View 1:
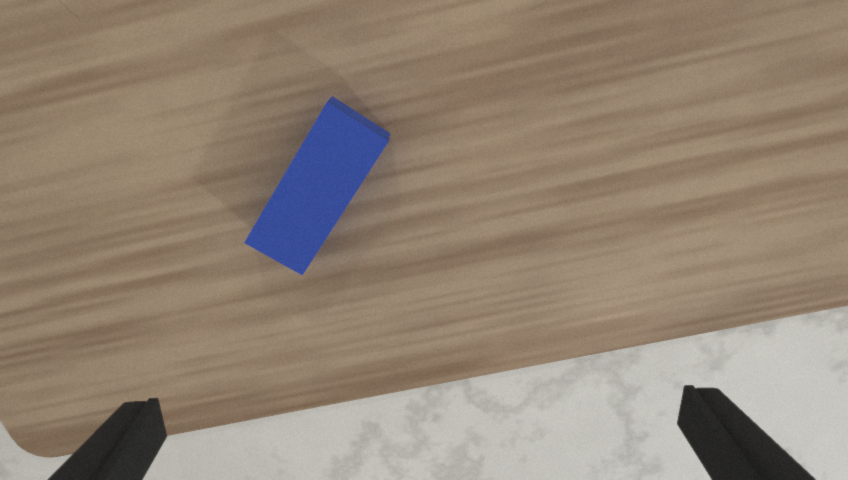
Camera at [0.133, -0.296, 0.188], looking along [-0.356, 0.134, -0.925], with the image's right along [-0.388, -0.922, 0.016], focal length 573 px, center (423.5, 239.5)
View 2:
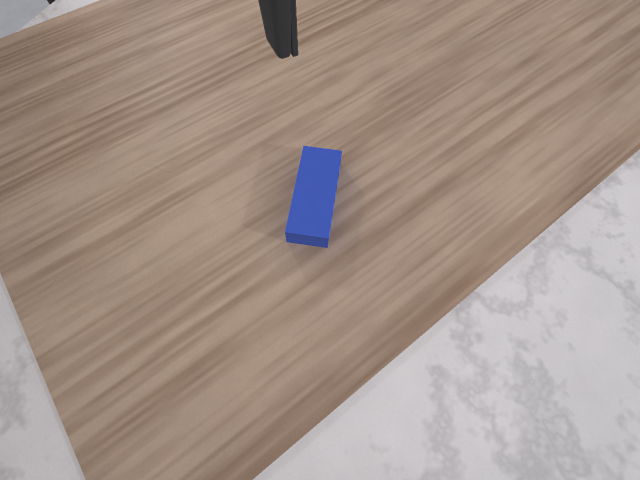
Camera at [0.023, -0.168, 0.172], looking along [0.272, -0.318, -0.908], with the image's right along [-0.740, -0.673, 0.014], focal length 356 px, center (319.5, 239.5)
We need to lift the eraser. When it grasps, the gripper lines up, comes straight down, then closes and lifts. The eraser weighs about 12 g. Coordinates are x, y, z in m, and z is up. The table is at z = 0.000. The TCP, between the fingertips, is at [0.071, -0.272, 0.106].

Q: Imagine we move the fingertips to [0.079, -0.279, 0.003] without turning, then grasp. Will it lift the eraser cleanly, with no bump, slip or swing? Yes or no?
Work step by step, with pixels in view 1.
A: Open fingertips: [294, 188] and [565, 182]
Their height above the table: 0.003 m
Way in: a finger hits the eraser at [286, 207].
Answer: No

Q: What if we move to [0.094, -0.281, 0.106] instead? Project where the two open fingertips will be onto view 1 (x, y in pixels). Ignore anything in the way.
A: [133, 290] and [702, 278]

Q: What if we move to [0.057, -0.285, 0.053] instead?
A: [314, 307] and [654, 299]

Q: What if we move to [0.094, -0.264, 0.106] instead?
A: [50, 328] and [604, 316]

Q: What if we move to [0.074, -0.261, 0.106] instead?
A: [103, 421] and [618, 408]

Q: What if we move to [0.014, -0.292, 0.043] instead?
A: [406, 395] and [699, 388]
